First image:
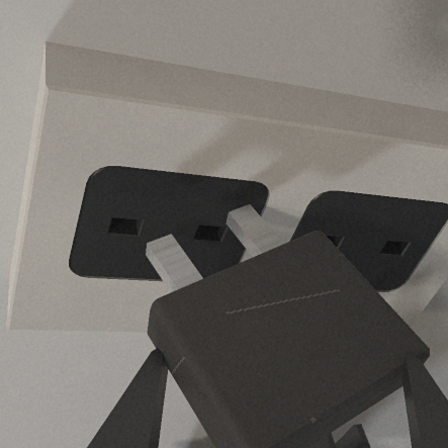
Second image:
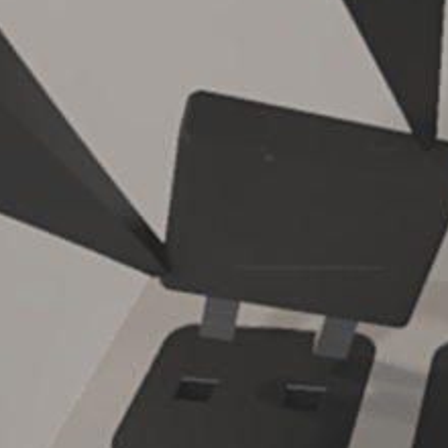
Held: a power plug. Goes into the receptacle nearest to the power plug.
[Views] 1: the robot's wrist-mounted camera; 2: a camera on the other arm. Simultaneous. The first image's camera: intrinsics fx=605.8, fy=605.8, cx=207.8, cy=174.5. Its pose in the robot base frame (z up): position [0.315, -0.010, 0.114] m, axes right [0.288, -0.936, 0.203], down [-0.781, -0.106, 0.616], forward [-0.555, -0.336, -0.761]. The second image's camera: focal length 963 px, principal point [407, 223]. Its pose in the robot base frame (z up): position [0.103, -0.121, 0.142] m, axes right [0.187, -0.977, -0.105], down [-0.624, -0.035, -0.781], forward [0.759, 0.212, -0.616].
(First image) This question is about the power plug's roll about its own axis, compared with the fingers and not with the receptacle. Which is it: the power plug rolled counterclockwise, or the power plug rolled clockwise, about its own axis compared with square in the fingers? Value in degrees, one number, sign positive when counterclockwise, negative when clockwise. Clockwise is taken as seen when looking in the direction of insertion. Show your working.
Across its tip, its midline runs from [145, 247] to [247, 208]
Square in the fingers, that would run from [146, 257] to [248, 198]
So it's rolled about 16° clockwise
So: -16
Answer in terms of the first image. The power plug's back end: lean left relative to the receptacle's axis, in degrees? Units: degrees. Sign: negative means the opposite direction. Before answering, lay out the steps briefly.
Tip at [198, 227]
50 mm back along its center line: [335, 408]
If it were straight, that would be at [253, 424]
The difference has a component of 88.4 px right
At about 5.51 px/mm, that's 88.4 / 5.51 = 16.0 mm
Its back end leans asin(16.0 / 50) = 19° that way, so its tip points left
So: -19
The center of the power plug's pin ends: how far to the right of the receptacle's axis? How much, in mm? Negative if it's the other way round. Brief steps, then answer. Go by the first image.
Tip at [198, 227], receptacle at [169, 230]
Gap along the axis ≈ 6.7 mm
Pushed straight in, it lands at [193, 208]
Its miss has a component of 29.1 px right
Scale that way ≈ 4.07 px/mm
Offset = 29.1 / 4.07 = 7.1 mm
So: 7.1
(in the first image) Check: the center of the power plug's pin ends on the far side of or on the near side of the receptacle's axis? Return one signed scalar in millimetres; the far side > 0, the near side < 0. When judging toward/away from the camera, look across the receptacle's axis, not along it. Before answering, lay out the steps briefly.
The first image: tip at [198, 227], receptacle at [169, 230]
The second image: tip at [273, 340], receptacle at [247, 393]
Let g be the gap along the axis, d the offset away from the first image's camera, and s the offset to the right in the first image
s ≈ 7.2 mm
In the first image it looks 0.7 mm out along the axis: 0.7 g + 0.71 d - 0.02 s = 0.7
In the second image it looks 8.0 mm out along the axis: 0.7 g - 0.71 d - 0.06 s = 8.0
Solving: g = 6.6 mm, d = -5.3 mm
So: -5.3
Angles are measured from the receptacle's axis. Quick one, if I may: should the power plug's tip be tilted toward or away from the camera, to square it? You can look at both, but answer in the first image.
Away
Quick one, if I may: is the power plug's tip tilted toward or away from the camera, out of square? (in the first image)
Toward
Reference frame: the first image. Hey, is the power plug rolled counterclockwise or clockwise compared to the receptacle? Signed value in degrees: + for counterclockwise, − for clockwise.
12
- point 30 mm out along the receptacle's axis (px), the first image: [190, 328]
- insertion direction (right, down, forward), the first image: [-0.20, -0.62, 0.76]
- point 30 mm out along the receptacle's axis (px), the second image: [212, 277]
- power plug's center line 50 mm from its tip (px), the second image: [325, 147]
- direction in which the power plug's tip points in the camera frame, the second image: [-0.26, 0.69, 0.67]
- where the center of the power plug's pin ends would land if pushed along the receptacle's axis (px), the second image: [280, 364]
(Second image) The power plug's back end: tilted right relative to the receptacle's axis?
yes
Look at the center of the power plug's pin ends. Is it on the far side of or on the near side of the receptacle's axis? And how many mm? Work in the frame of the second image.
far side, 5.0 mm
